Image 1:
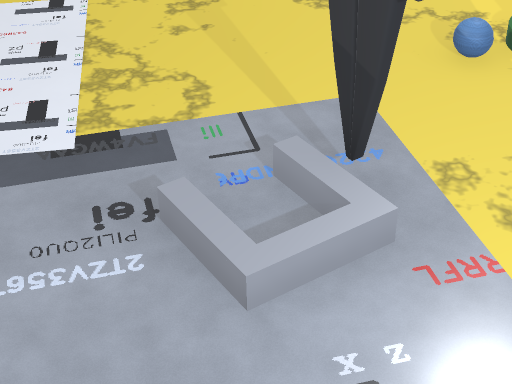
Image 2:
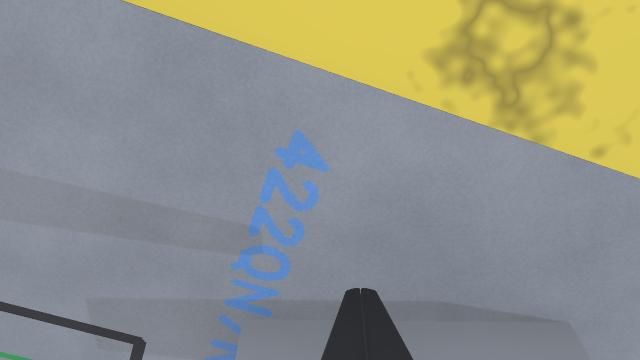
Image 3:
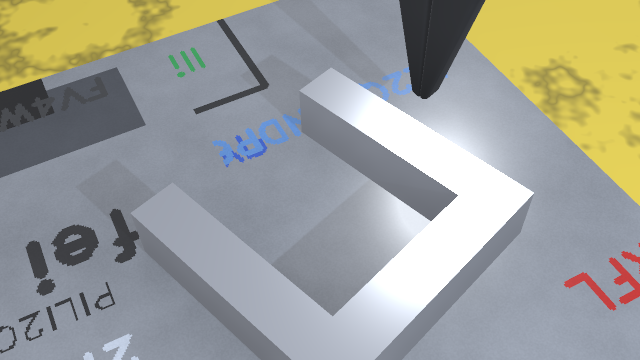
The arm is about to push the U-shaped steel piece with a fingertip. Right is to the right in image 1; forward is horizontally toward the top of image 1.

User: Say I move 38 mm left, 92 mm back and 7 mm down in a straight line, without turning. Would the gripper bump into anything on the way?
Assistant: Yes.
